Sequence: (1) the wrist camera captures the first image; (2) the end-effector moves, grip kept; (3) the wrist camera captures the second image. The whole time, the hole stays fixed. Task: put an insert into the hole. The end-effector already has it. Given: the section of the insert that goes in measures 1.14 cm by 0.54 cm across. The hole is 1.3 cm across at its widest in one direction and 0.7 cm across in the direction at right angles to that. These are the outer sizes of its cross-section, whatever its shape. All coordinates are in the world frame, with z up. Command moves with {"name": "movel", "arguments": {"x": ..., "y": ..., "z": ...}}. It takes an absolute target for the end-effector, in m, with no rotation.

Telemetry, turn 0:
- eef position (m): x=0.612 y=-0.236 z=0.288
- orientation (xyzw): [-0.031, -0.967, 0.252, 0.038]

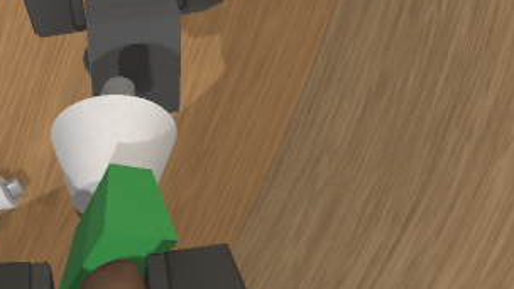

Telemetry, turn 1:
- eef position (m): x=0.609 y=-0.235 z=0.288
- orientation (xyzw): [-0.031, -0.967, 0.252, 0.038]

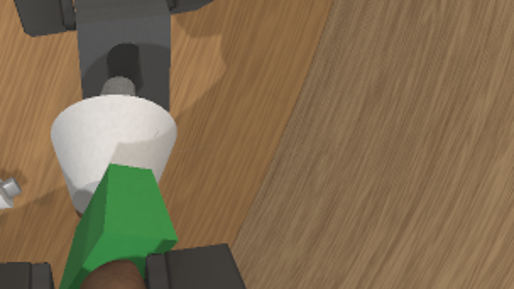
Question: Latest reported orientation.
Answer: [-0.031, -0.967, 0.252, 0.038]

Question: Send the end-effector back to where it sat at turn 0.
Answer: {"name": "movel", "arguments": {"x": 0.612, "y": -0.236, "z": 0.288}}
